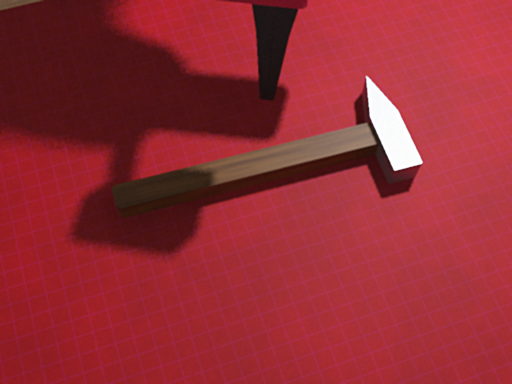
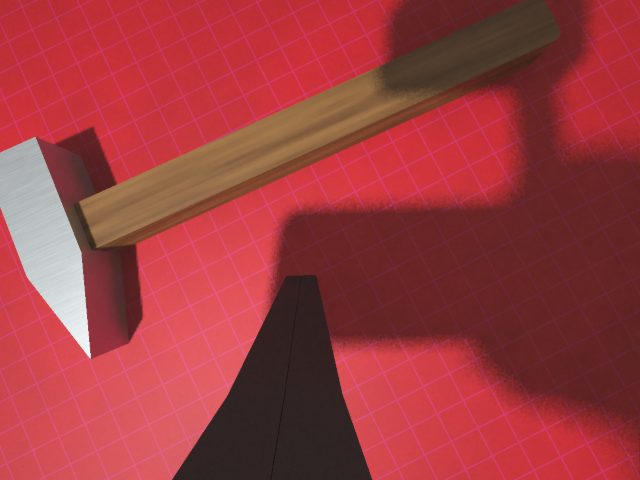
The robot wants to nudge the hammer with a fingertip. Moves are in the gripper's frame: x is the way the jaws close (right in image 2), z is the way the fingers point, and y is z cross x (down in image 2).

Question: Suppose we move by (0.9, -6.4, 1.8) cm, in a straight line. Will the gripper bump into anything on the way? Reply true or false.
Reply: false

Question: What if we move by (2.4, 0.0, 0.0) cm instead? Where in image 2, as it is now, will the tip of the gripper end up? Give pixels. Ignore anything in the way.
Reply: (363, 281)

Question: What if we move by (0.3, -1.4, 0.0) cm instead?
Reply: (307, 250)
